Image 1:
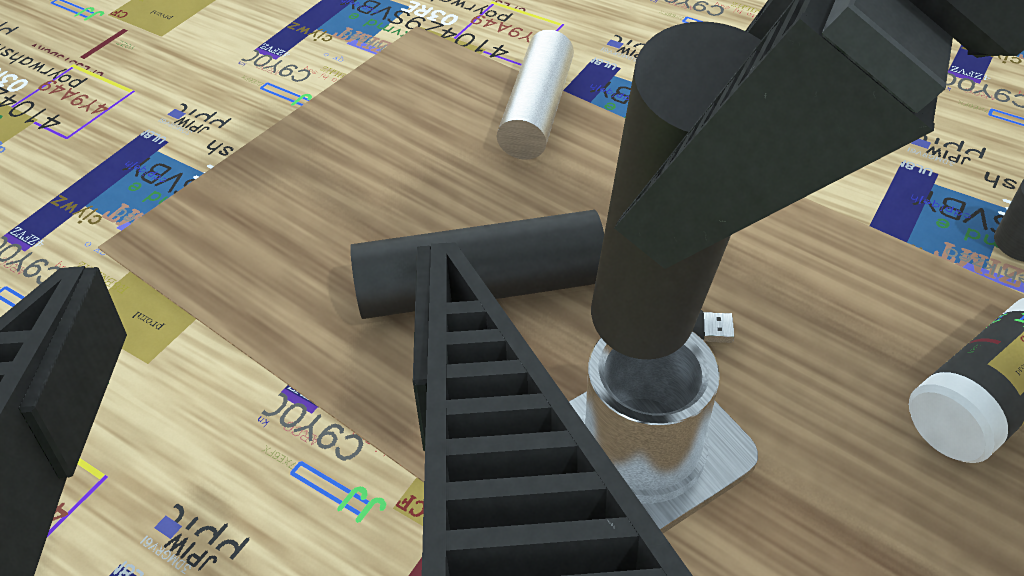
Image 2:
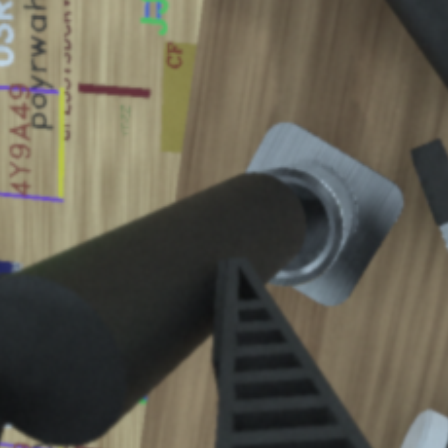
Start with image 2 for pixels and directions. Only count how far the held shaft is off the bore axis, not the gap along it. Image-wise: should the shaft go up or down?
Down
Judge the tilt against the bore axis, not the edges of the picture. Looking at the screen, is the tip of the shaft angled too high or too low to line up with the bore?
Too high
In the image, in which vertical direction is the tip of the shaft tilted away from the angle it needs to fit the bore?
Up
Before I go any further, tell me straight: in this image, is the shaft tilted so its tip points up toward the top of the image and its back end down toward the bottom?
Yes
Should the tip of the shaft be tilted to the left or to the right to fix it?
The tip should be tilted to the left.
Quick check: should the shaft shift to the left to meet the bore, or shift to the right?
It should shift to the right.
